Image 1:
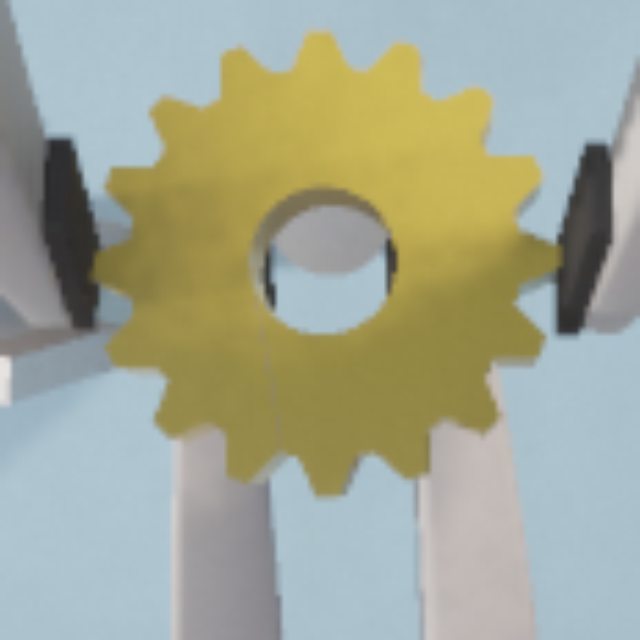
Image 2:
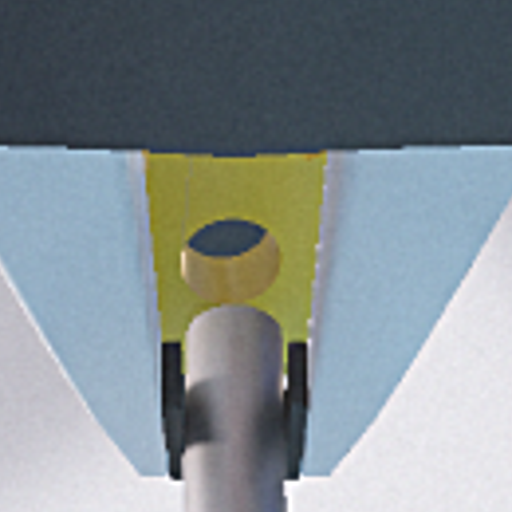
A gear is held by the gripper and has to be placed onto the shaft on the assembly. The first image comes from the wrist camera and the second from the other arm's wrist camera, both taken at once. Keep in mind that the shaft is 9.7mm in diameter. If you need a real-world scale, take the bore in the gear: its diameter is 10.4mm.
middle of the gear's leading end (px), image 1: (331, 275)
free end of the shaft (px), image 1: (330, 214)
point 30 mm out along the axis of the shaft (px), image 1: (347, 270)
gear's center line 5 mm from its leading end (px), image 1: (327, 267)
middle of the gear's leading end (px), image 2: (230, 262)
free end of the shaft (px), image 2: (234, 336)
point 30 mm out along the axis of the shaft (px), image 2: (234, 146)
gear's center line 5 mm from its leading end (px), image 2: (227, 238)
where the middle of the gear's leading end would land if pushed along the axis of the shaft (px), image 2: (230, 312)
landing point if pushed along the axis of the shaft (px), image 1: (328, 261)
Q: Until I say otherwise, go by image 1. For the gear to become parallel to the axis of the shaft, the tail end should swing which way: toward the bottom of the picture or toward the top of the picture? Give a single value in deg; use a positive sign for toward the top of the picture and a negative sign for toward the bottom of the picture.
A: -15
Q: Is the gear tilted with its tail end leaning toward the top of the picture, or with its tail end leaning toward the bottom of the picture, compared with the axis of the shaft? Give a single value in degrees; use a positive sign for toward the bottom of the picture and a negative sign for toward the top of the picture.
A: -15
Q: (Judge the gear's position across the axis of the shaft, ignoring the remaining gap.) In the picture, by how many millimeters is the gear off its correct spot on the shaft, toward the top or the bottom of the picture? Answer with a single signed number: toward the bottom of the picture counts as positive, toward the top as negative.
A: +3.7 mm
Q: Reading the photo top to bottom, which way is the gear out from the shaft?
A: Toward the bottom
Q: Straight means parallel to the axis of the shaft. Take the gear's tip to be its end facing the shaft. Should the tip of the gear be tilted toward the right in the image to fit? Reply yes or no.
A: no
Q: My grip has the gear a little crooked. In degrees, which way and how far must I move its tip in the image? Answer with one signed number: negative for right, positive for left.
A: 6°
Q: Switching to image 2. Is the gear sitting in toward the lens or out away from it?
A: in
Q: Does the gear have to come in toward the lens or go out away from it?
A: out
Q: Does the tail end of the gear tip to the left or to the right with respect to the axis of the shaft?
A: left
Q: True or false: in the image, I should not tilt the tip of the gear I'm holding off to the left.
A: False
